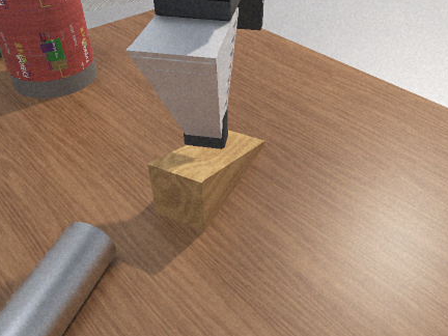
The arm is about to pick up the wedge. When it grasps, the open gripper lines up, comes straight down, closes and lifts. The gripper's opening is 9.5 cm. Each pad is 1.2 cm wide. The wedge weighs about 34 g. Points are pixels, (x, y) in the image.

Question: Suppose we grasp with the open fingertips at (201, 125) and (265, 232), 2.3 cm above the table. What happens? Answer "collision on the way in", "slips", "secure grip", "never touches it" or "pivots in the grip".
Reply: slips
